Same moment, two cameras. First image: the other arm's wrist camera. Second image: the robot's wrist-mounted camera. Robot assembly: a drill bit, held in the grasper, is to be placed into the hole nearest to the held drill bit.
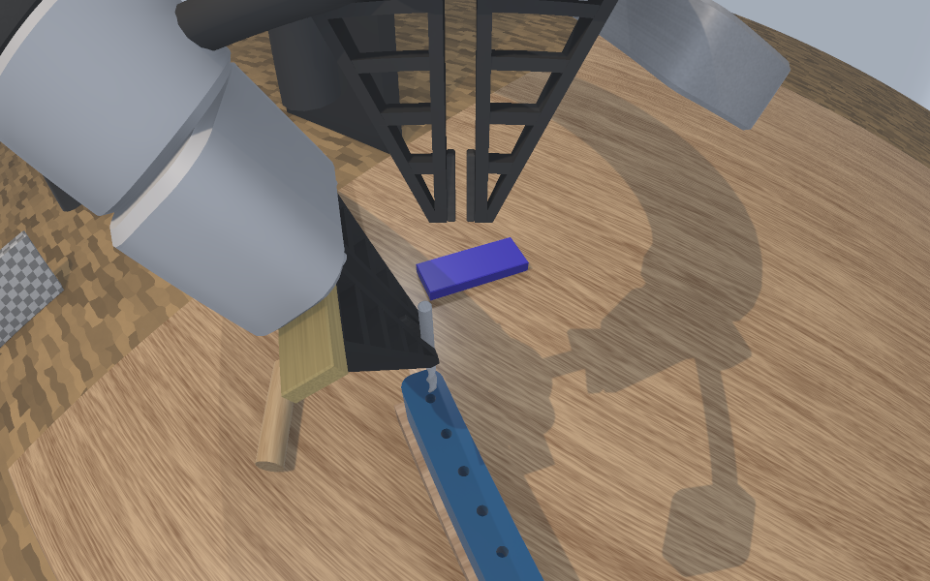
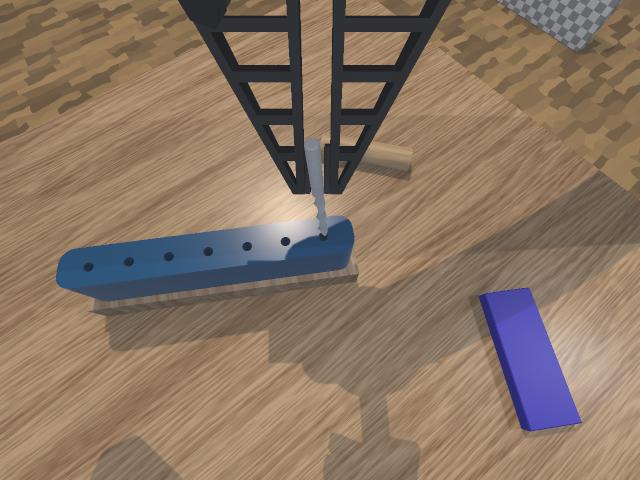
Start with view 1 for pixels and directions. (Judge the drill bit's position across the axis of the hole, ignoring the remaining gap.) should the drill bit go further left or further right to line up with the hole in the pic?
further left

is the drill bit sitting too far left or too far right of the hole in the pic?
too far right

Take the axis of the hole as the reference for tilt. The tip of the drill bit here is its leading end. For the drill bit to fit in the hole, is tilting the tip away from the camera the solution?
No

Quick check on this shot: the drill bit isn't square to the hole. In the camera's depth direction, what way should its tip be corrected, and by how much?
Toward the camera, 4°
